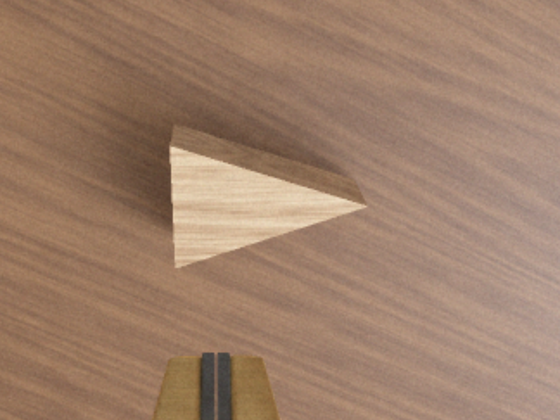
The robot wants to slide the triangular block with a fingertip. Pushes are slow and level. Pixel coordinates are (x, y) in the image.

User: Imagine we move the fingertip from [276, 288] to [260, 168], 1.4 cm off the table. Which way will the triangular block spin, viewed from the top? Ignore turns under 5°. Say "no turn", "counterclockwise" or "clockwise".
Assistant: counterclockwise
